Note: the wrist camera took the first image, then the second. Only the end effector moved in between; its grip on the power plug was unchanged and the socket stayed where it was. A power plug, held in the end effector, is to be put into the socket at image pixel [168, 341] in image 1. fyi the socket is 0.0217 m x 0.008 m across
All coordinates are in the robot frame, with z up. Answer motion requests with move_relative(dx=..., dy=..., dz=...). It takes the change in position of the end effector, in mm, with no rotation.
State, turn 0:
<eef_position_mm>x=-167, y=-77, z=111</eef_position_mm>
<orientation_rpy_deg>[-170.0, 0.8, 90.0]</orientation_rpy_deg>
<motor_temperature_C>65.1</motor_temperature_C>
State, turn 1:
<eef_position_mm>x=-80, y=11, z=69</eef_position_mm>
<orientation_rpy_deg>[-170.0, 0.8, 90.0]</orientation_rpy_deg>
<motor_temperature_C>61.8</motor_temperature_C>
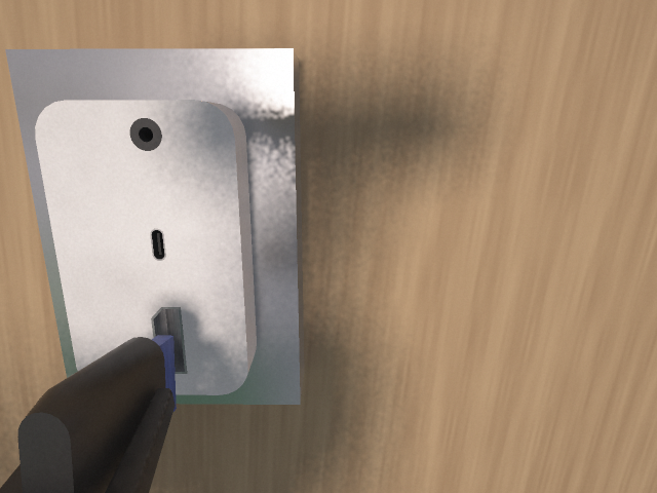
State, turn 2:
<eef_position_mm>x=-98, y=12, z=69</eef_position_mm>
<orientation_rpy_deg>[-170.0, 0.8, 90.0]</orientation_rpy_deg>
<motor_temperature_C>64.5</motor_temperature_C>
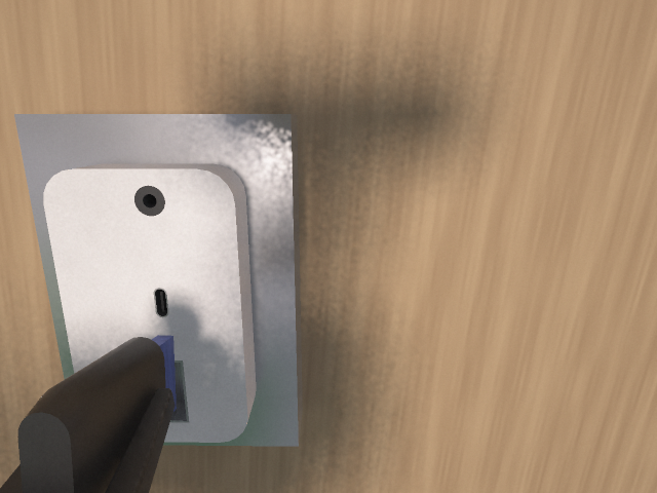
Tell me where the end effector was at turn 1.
x=-80, y=11, z=69
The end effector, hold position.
move_relative(dx=0, dy=0, dz=0)
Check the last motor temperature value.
64.5 C
